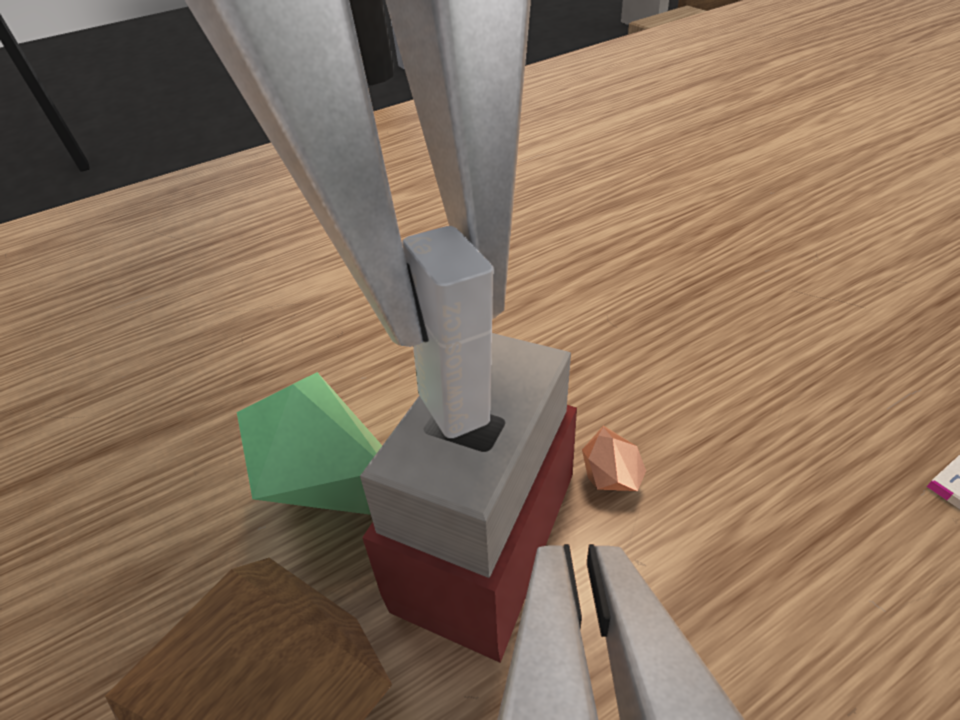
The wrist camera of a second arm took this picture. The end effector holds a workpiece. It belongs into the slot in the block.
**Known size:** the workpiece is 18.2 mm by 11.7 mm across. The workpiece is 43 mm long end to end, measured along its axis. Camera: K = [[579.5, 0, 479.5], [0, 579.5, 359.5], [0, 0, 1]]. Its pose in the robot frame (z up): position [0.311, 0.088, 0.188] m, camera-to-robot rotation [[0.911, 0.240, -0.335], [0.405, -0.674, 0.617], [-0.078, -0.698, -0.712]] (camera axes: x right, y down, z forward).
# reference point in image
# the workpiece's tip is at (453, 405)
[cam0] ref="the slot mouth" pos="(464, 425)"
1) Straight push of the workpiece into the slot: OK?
No. Tilt the workpiece's rear end 2.3° left and 2.7° farther from the camera, pivoting on its tip. Twist it 37.6° counterclockwise, as seen from its rear end. Shift the workpiece 0.23 cm right and 0.27 cm farther from the camera. Then push it straight in.
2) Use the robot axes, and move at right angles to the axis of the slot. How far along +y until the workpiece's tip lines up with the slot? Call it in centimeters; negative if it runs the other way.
0.35
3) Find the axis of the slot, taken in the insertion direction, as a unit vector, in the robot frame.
[0.00, -0.09, -1.00]
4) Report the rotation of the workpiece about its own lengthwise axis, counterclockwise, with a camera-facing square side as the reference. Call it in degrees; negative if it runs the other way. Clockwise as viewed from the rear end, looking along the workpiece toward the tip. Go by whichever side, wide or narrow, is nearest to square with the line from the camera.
24.4
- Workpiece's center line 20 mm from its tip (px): (450, 343)
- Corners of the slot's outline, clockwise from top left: (442, 400), (508, 419), (488, 454), (420, 432)
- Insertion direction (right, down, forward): [0.04, 0.75, 0.66]
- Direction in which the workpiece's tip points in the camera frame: [0.00, 0.73, 0.69]
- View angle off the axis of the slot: 42.7°
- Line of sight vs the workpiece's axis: 42.1°
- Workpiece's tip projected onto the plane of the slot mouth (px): (456, 434)
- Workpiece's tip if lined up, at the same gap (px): (462, 397)
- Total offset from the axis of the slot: 0.36 cm
